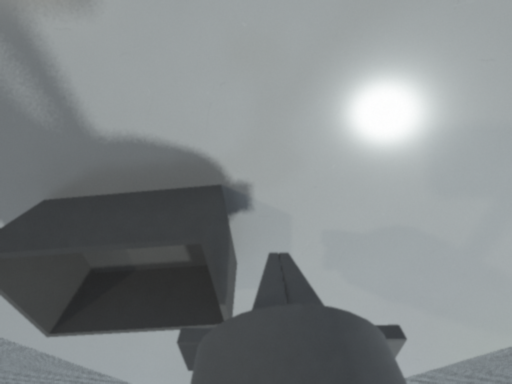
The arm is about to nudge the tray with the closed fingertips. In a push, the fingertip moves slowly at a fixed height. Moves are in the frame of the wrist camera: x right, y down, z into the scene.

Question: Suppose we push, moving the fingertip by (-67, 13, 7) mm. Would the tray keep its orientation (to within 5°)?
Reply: Yes.
